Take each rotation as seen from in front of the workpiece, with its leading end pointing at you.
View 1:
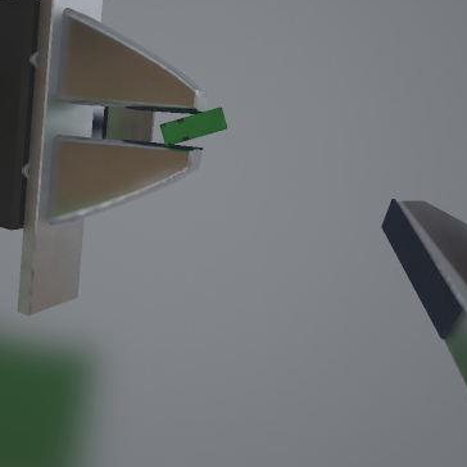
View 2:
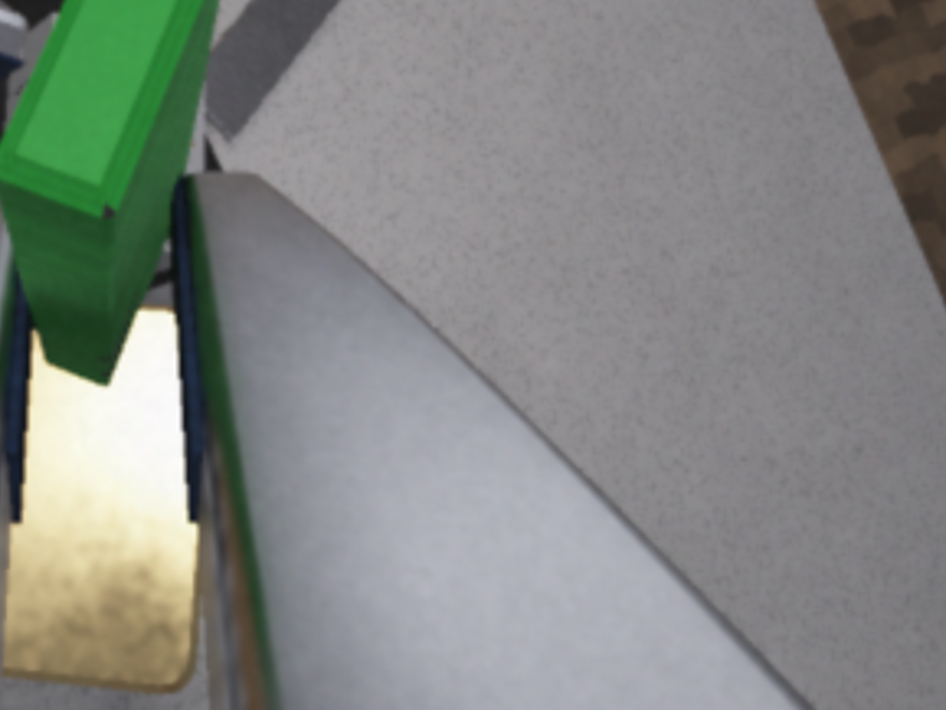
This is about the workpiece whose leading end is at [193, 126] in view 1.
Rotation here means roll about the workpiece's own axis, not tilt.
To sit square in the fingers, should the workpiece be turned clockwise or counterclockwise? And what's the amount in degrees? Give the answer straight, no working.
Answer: Clockwise, 21.6 degrees
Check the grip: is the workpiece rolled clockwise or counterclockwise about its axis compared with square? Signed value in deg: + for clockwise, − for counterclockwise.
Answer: -21.6
